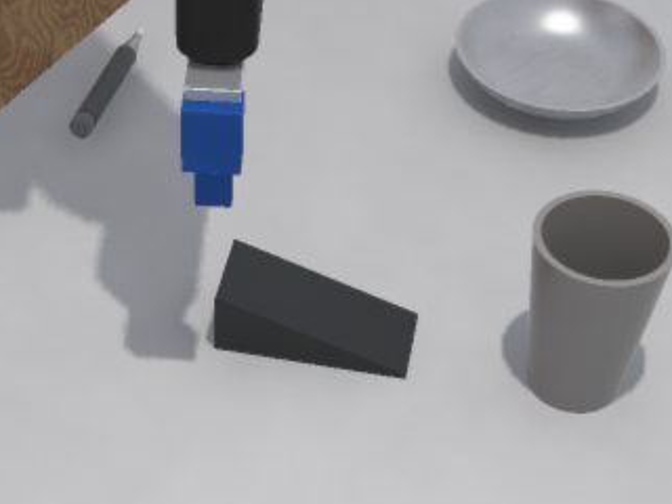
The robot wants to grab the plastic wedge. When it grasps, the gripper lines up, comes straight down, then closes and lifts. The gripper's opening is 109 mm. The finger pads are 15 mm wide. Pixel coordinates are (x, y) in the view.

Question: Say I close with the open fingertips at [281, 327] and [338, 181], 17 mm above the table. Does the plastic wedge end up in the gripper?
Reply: No.
